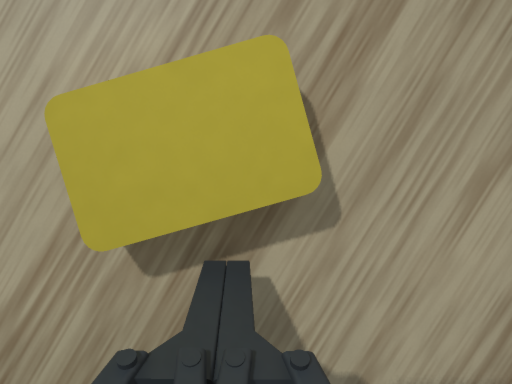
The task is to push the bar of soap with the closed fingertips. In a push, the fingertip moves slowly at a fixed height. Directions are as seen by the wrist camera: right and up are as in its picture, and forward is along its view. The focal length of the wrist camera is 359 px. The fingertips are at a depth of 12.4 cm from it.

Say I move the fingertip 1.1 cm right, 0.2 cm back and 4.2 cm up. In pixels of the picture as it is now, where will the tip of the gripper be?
(259, 156)

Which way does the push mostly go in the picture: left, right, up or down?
up

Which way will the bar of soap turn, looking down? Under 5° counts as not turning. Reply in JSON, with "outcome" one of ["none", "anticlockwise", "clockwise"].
{"outcome": "anticlockwise"}

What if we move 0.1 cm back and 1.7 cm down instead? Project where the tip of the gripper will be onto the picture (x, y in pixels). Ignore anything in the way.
(227, 327)

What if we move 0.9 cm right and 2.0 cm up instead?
(255, 218)
